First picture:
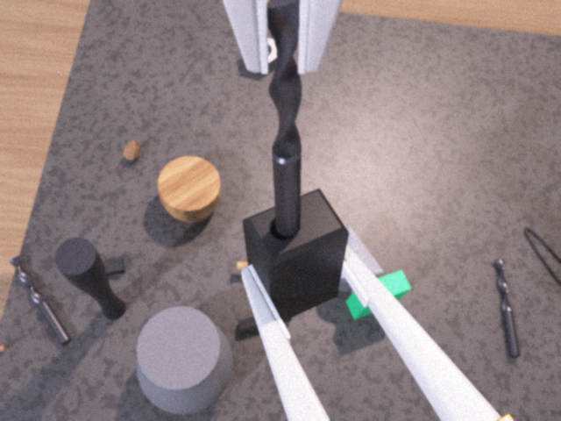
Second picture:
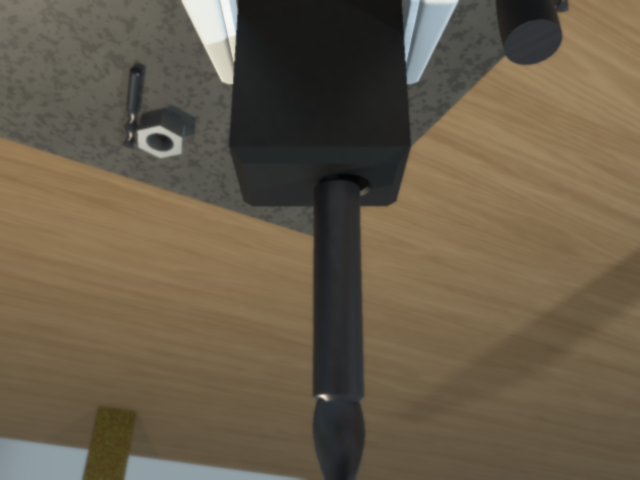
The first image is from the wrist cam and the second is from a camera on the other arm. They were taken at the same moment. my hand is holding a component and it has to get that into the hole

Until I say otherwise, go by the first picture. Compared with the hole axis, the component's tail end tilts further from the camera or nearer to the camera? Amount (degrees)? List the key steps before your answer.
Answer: If it were straight, the component would be seen about 32° from end-on
It's seen about 34° from end-on
Its tail end leans 34 - 32 = 2° further from the camera, so its leading end points nearer to the camera
Answer: further, 2°

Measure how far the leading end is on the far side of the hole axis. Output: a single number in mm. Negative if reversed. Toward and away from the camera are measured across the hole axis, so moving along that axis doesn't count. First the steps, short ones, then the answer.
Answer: The first picture: leading end at (288, 227), hole at (283, 227)
The second picture: leading end at (336, 186), hole at (344, 186)
Let g be the gap along the axis, d the offset away from the first picture's camera, and s the offset to the right in the first picture
s ≈ 2.0 mm
In the first picture it looks 0.1 mm out along the axis: 0.53 g + 0.85 d - 0.01 s = 0.1
In the second picture it looks -0.2 mm out along the axis: 0.89 g + 0.4 d - 0.22 s = -0.2
Solving: g = 0.3 mm, d = 0.0 mm
Answer: 0.0
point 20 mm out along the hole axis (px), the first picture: (283, 198)
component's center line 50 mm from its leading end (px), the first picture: (286, 138)
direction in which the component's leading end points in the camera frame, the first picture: [0.03, 0.59, 0.81]
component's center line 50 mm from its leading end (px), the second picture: (338, 433)
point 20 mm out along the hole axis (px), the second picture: (346, 275)
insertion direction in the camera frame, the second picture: [0.00, -0.93, 0.38]
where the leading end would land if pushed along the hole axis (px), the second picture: (336, 184)
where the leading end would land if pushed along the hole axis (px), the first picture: (288, 227)
